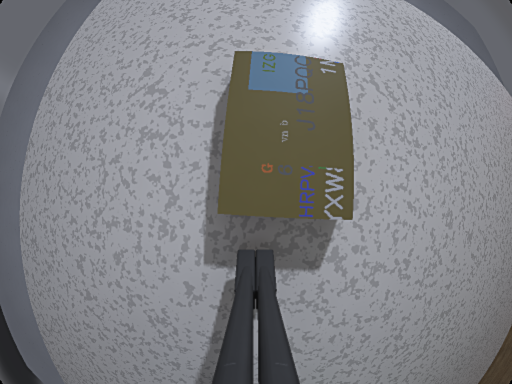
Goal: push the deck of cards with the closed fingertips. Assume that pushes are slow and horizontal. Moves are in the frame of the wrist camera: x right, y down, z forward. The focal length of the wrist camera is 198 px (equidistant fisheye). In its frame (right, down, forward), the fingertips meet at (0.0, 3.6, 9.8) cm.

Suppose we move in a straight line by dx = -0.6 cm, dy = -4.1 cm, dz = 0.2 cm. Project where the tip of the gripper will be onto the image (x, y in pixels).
(244, 181)

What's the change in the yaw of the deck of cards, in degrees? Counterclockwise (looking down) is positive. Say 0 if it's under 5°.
-11

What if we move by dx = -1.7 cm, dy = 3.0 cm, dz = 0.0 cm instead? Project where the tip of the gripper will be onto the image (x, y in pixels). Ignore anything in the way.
(225, 308)

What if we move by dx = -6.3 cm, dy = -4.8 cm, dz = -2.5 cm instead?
(115, 164)

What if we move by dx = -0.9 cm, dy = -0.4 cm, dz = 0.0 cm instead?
(238, 253)
